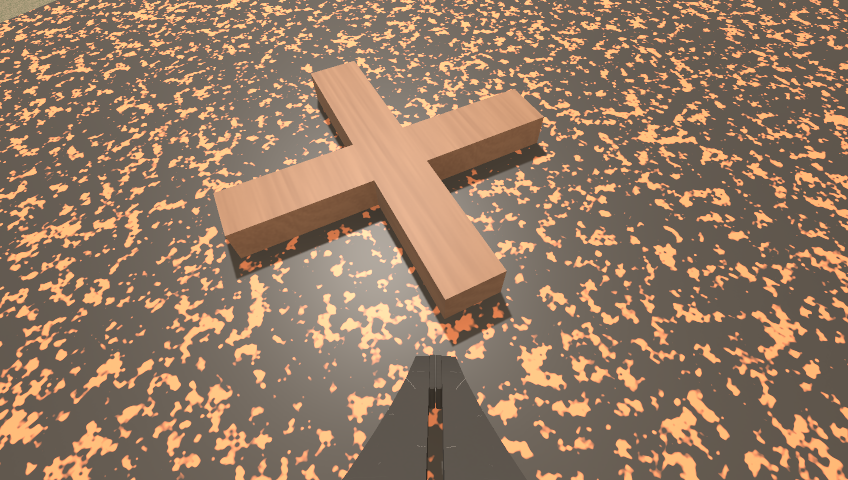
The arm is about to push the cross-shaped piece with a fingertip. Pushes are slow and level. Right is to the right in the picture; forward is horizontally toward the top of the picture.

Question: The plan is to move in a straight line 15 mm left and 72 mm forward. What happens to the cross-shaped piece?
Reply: It slides, and turns counterclockwise by about 10° (seen from above).

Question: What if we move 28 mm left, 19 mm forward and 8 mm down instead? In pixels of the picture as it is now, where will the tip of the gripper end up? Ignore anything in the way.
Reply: (364, 322)
